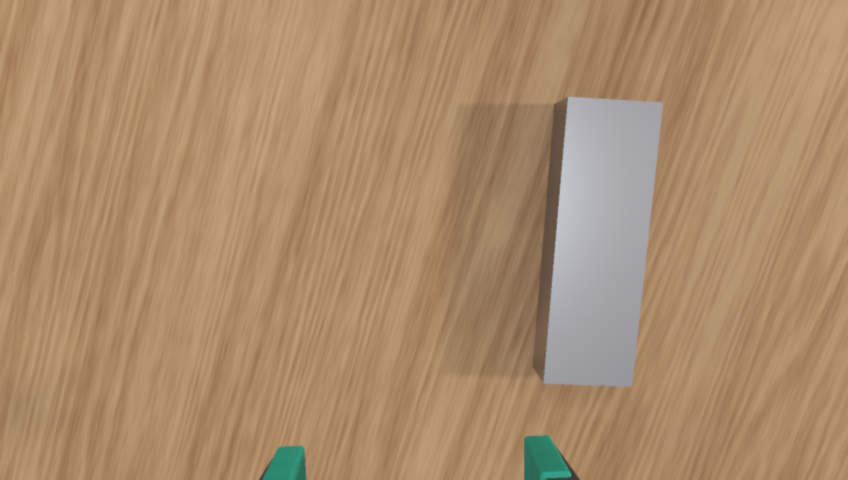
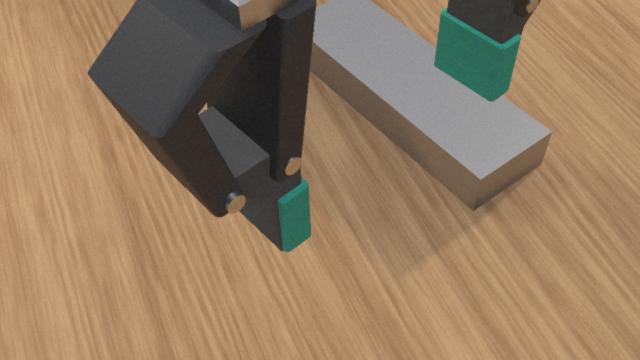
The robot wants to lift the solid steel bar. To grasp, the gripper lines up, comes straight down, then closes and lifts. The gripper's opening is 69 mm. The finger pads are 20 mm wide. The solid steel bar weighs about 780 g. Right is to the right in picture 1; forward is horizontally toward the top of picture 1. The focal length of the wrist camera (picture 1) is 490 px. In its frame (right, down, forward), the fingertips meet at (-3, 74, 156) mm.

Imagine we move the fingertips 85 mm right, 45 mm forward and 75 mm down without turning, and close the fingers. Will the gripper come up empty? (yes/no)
no

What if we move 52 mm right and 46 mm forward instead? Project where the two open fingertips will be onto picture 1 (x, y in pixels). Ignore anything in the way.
(471, 337) and (691, 329)

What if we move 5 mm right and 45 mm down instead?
(342, 410) and (510, 404)
